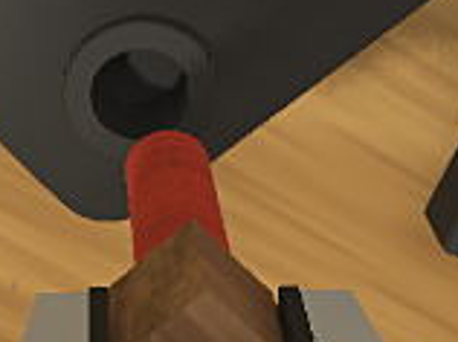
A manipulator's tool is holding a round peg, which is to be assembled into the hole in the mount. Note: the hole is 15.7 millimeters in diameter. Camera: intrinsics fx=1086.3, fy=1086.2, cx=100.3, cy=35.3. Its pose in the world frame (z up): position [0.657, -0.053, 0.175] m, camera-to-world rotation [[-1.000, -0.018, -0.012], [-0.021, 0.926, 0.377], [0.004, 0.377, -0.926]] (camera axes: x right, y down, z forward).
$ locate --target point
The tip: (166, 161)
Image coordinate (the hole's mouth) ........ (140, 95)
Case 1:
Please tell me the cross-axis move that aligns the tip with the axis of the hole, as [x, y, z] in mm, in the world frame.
[4.1, -9.2, 0.0]

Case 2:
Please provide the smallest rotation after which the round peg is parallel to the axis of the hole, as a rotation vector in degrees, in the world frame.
[0, 1, 0]

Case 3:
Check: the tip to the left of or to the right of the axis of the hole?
Right

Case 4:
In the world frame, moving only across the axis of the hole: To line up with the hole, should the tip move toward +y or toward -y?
-y

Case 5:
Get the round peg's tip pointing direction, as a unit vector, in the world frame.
[0.02, 0.00, -1.00]

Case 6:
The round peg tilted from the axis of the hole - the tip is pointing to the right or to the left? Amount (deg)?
1° left

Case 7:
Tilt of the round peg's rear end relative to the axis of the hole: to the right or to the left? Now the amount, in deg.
1° right

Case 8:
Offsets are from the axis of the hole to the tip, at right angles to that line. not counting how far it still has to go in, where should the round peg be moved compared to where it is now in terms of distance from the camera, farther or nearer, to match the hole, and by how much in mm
nearer, 9.6 mm

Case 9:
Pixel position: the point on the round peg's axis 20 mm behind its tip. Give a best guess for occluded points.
(178, 232)

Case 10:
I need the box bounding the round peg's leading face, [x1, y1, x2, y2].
[137, 135, 195, 187]

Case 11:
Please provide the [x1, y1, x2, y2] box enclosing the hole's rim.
[90, 48, 191, 140]

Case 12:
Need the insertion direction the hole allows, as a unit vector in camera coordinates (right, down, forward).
[0.00, -0.38, 0.93]

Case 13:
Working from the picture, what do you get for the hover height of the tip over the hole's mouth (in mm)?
4.5

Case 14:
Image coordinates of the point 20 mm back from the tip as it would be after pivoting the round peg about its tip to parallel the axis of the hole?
(175, 232)

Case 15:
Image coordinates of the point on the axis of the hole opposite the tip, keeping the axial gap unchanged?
(141, 107)

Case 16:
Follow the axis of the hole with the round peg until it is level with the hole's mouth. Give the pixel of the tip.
(164, 147)
